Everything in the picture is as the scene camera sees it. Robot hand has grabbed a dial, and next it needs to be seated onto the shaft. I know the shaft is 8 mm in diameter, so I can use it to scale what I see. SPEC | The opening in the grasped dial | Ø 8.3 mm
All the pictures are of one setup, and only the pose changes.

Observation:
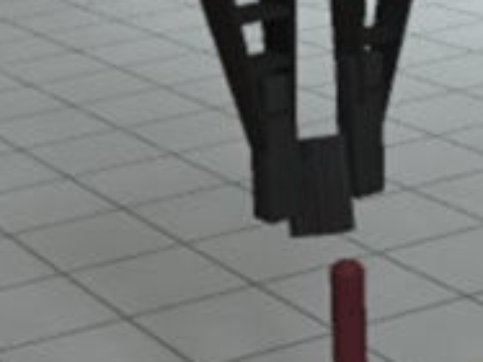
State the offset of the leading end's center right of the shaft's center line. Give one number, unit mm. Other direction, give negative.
-5.2
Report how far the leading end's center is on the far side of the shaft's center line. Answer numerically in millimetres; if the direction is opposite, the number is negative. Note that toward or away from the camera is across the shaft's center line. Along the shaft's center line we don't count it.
-3.6
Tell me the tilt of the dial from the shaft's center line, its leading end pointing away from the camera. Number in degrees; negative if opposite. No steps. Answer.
-16

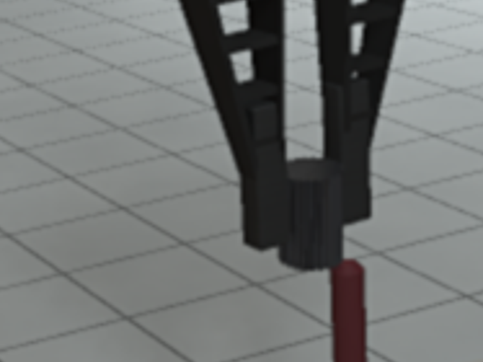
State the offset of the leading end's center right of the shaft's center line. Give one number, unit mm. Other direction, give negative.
-8.0
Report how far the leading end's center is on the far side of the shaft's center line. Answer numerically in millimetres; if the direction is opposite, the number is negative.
-2.6
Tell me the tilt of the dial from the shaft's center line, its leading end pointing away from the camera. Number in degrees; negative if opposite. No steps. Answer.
+4

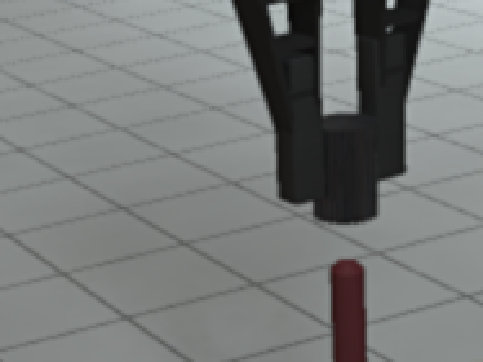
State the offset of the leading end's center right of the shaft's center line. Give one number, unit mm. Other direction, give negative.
0.0
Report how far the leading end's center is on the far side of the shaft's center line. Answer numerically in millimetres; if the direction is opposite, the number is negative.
0.0
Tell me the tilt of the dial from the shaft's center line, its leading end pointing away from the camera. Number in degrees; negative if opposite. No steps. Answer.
0

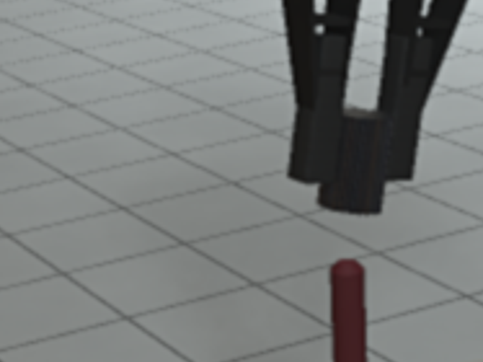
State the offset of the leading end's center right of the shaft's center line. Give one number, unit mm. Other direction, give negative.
+0.8
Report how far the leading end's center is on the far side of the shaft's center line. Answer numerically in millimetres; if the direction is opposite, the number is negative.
+1.6
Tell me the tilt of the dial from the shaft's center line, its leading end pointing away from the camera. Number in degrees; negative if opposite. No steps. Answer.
-8

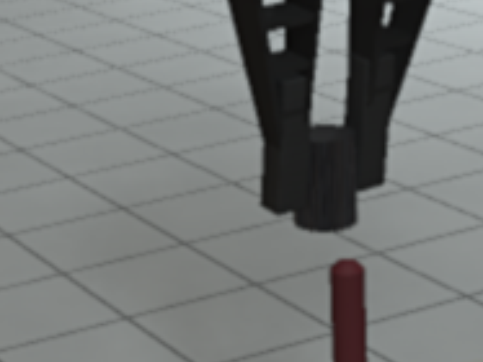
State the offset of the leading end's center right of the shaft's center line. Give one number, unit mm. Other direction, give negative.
-4.5
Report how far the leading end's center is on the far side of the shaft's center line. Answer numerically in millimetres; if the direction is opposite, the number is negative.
+11.9
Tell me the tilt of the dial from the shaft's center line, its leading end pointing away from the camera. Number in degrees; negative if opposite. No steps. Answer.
0

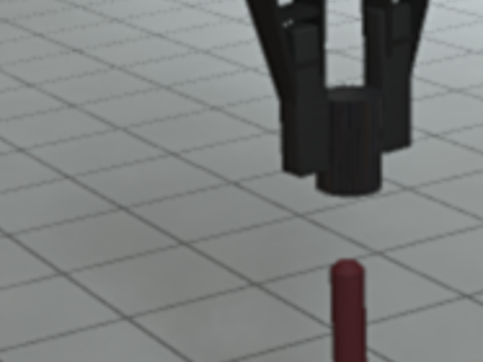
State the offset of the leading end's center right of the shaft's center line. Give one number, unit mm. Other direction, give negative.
+0.7
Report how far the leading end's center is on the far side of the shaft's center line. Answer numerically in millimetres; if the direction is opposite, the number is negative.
-2.0
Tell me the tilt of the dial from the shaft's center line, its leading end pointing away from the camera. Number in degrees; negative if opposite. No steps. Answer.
-1
